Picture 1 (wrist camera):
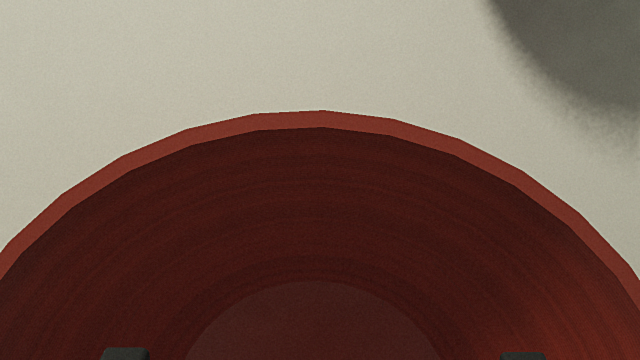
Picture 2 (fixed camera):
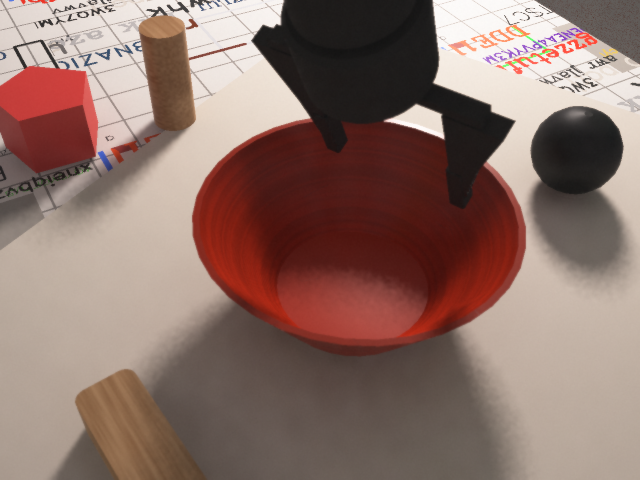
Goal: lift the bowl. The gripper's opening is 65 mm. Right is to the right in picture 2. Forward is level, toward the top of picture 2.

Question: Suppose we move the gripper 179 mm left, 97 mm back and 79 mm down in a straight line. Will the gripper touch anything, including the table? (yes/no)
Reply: yes
